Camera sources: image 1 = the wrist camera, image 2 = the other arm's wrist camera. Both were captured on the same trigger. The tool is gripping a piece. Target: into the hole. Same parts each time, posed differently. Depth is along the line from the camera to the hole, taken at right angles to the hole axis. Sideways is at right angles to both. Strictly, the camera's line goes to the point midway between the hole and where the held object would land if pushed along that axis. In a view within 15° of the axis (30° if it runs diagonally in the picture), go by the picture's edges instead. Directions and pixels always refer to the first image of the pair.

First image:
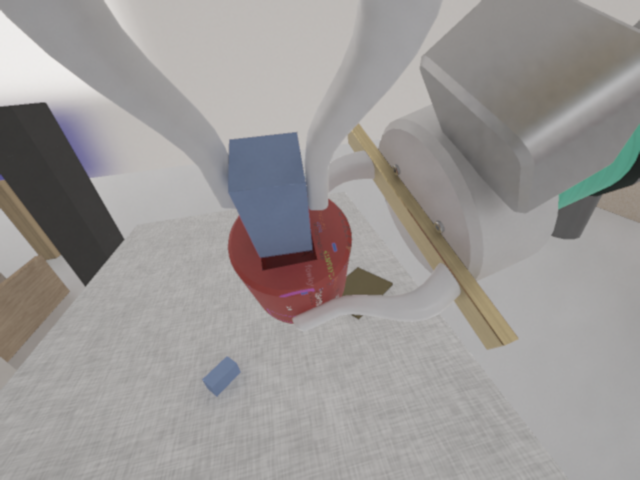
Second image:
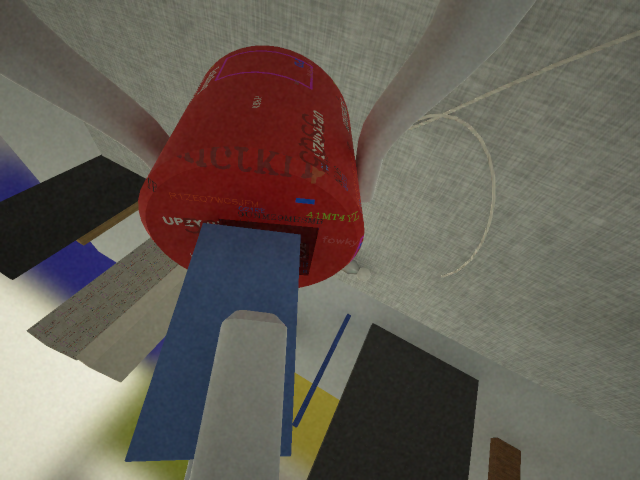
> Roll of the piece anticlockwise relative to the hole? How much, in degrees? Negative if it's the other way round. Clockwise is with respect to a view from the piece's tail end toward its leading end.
-3.2
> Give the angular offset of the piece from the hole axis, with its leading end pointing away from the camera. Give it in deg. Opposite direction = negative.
0.1
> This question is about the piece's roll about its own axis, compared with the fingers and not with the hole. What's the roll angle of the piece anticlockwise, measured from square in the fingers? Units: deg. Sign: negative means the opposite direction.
10.3
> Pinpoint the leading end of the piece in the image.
[283, 231]
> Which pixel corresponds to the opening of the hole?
[286, 241]

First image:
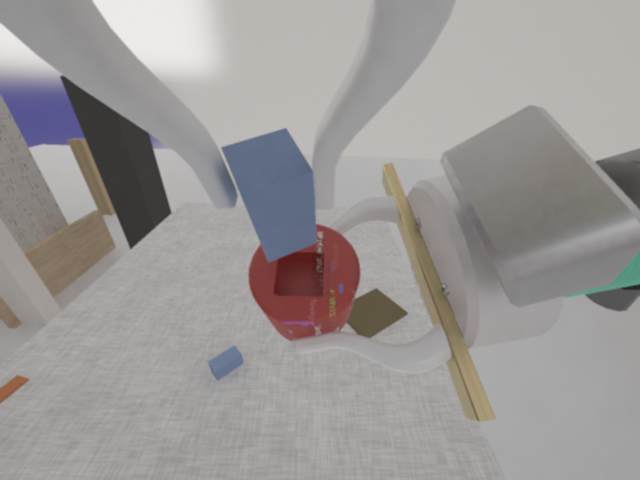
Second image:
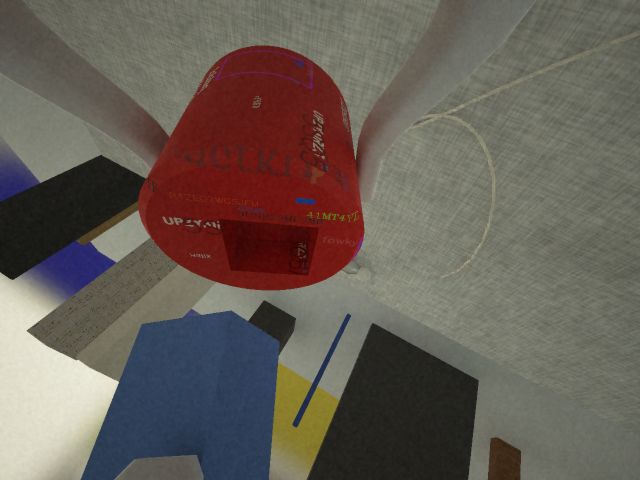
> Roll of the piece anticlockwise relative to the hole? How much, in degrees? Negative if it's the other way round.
26.5
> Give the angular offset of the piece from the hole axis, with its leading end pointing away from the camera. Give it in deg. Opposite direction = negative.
0.0
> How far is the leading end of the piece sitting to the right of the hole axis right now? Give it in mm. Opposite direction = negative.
-2.6
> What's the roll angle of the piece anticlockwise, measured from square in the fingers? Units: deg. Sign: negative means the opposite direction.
26.5
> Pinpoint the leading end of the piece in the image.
[283, 232]
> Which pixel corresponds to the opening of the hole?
[299, 273]

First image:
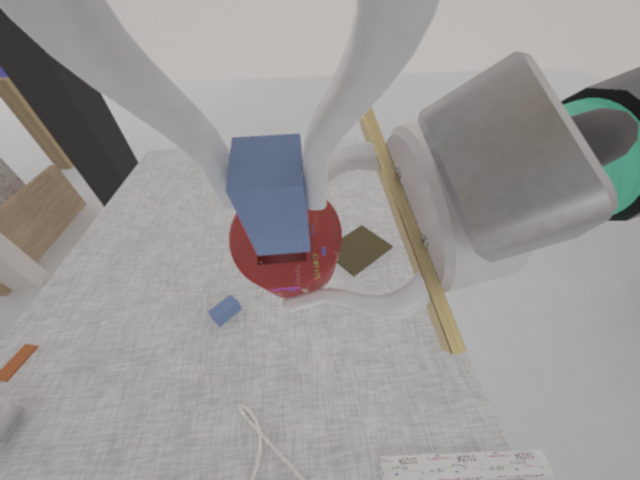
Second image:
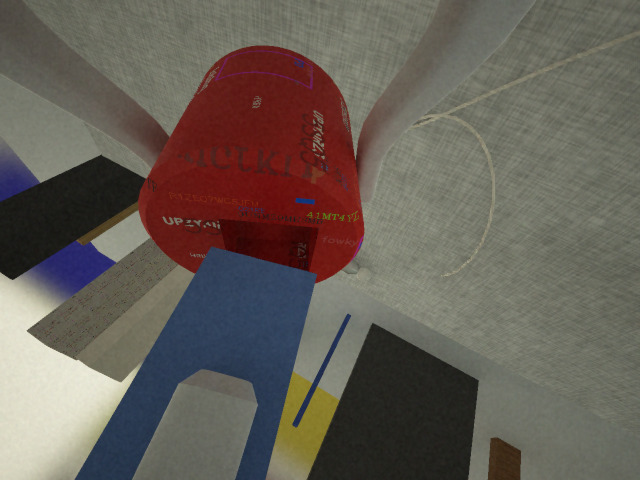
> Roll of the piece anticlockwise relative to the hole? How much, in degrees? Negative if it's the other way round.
-0.2
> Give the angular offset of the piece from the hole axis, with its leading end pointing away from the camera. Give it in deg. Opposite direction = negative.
-11.5
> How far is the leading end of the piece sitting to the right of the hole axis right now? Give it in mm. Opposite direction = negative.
2.3
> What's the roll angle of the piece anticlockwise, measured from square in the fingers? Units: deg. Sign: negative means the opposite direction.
6.0
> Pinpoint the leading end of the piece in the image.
[283, 231]
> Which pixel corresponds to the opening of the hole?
[281, 239]
